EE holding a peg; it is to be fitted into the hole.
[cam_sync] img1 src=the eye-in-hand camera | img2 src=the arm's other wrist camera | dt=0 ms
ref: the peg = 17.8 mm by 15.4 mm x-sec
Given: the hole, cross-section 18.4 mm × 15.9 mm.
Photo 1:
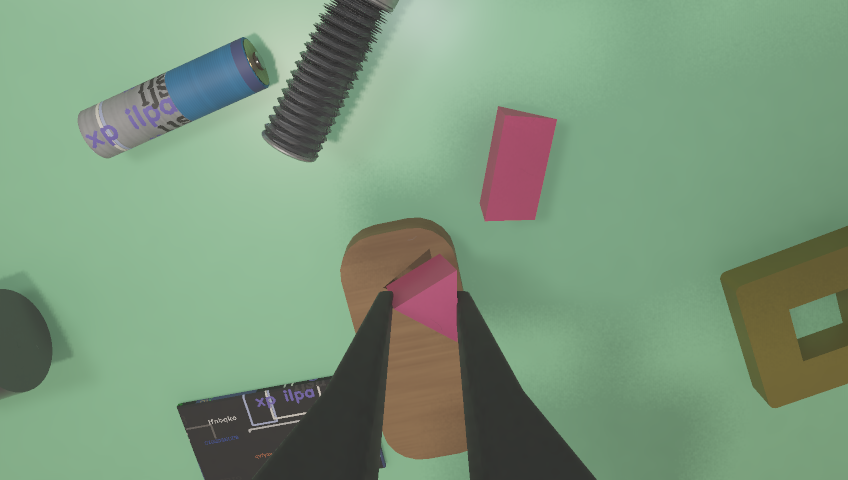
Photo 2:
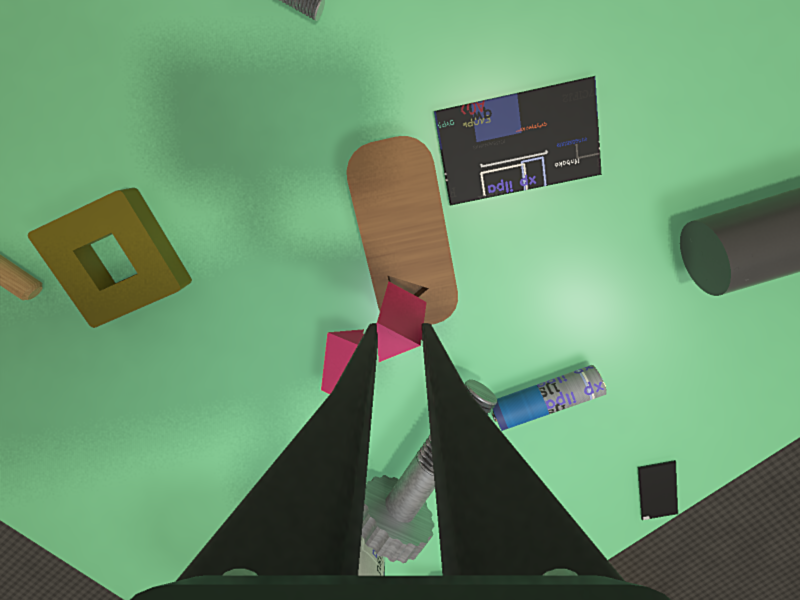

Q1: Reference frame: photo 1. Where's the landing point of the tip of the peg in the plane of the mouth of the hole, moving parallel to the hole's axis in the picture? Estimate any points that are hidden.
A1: (422, 277)
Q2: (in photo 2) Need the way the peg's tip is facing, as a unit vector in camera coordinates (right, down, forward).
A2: [0.12, -0.50, 0.86]
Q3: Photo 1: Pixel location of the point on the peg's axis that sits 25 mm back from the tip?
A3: (434, 303)
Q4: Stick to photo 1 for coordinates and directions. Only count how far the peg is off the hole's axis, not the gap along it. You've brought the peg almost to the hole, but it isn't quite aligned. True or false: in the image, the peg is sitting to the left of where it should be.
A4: False
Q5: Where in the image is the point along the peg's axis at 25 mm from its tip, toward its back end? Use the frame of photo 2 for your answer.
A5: (393, 337)
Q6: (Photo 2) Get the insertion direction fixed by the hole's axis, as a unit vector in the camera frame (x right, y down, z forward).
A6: [0.00, -0.31, 0.95]
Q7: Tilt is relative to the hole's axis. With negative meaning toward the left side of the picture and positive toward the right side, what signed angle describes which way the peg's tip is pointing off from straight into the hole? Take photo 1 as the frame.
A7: -6.7°
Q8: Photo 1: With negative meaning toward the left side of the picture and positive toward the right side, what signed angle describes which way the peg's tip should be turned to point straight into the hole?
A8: +6.7°
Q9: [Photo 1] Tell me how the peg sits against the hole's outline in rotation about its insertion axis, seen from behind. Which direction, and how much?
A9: Clockwise, 12.0 degrees
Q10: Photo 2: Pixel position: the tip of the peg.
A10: (401, 300)
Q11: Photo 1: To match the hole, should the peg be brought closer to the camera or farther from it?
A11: Farther
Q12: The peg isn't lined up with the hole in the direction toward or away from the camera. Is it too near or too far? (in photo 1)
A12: Too near
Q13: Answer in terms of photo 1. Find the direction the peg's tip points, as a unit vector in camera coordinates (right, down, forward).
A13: [-0.12, -0.12, 0.99]
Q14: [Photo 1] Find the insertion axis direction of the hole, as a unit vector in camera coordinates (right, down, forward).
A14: [0.00, -0.33, 0.94]
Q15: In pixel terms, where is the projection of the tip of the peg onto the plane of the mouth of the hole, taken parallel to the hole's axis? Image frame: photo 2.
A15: (401, 296)
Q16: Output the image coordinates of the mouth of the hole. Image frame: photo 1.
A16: (418, 280)
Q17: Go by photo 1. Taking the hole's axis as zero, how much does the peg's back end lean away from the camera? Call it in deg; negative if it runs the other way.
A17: -12.4
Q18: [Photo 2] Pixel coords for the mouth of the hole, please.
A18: (404, 293)
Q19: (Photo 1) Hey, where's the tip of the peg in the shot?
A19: (422, 285)
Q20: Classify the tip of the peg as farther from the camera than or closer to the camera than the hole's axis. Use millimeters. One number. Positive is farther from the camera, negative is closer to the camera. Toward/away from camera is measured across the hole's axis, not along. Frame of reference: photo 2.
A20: +1.2
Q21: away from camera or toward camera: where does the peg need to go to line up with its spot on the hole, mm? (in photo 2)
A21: toward camera, 1.2 mm
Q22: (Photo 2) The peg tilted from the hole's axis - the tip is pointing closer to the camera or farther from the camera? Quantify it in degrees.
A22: Closer, 12.2 deg
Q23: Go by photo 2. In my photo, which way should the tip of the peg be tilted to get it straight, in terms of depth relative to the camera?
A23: Away from the camera
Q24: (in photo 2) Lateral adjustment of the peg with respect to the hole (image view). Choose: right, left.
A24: Right
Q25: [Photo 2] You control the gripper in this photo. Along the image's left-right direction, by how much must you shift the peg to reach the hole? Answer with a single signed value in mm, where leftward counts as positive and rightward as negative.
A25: -1.2 mm
